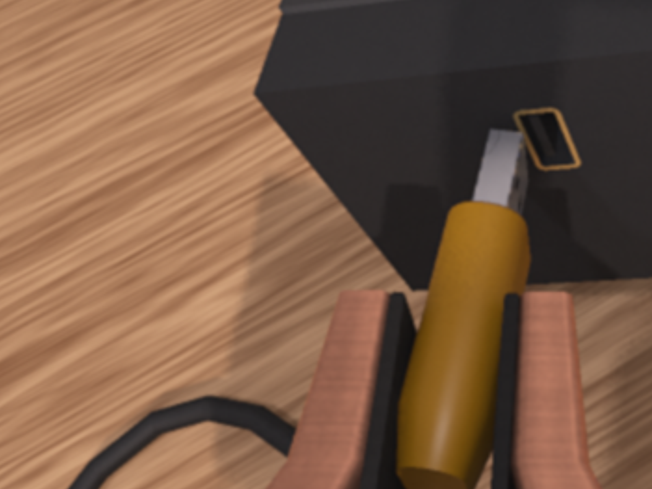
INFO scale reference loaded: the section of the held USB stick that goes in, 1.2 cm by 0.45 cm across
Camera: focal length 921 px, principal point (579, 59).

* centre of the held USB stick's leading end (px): (509, 155)
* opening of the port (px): (548, 140)
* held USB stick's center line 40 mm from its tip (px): (438, 467)
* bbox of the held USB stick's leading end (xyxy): [489, 127, 528, 180]
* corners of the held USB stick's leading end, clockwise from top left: (489, 127), (523, 131), (528, 180), (496, 176)
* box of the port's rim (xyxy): [517, 110, 576, 167]
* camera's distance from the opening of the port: 12.5 cm
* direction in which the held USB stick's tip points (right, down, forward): [0.14, -0.77, 0.62]
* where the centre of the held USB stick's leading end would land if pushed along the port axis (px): (511, 142)
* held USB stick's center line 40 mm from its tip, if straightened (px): (470, 468)
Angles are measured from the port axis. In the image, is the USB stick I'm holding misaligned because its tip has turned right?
Yes
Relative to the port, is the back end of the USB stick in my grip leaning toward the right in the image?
No
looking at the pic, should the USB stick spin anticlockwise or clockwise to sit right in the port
anticlockwise
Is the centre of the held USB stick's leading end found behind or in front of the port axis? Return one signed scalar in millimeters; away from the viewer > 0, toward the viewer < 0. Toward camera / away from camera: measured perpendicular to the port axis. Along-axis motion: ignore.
+1.5
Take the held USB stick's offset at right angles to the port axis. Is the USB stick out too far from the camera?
Yes
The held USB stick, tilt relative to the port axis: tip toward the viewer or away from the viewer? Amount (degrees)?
toward, 1.7°
